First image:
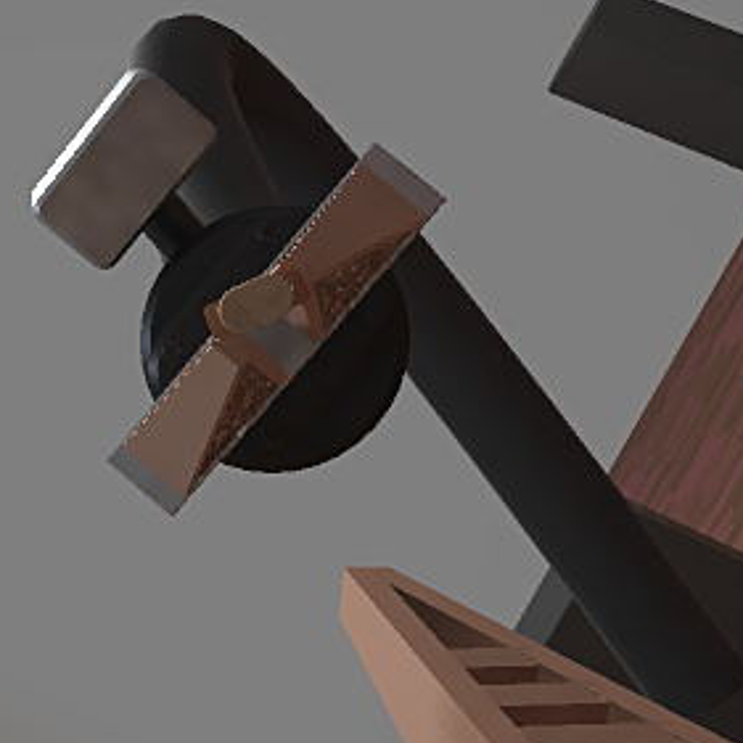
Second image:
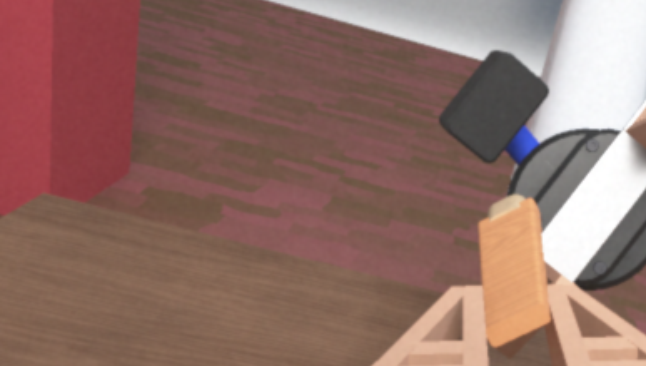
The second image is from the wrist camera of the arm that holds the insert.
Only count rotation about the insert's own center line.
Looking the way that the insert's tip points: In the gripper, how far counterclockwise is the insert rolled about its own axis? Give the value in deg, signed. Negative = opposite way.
27

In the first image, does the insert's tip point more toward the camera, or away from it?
Toward

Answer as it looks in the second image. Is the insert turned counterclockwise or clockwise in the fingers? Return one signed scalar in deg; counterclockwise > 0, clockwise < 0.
27
